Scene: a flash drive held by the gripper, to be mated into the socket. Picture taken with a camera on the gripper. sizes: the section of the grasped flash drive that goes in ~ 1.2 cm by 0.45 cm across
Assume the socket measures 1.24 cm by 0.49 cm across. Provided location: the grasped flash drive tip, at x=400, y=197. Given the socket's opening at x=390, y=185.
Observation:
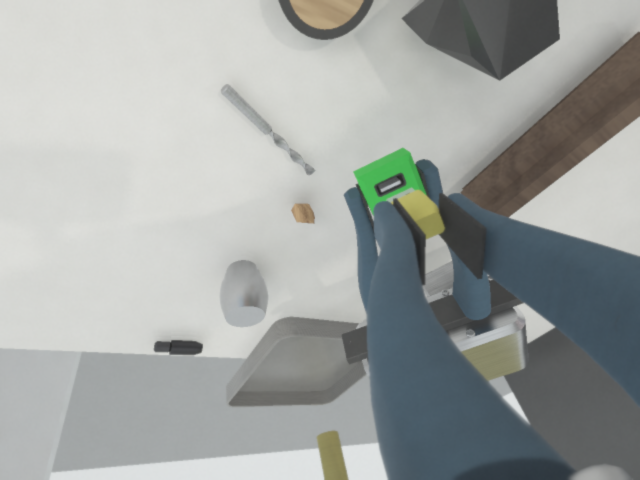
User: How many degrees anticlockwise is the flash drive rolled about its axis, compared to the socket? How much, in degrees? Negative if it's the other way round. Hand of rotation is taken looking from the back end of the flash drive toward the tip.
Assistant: 0

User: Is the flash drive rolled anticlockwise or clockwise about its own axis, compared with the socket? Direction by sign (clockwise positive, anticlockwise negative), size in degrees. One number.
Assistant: 0

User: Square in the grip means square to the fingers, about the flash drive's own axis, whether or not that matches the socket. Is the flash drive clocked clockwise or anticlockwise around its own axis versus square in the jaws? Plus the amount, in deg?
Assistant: 20° anticlockwise

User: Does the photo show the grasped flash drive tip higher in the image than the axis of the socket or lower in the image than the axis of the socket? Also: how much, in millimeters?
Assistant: 2.8 mm lower

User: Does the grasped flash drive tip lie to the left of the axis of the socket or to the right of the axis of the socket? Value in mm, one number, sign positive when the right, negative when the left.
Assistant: 2.4
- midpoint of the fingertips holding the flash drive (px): x=417, y=216
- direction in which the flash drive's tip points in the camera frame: [-0.04, -0.40, 0.92]
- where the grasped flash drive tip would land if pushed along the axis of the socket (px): x=395, y=190
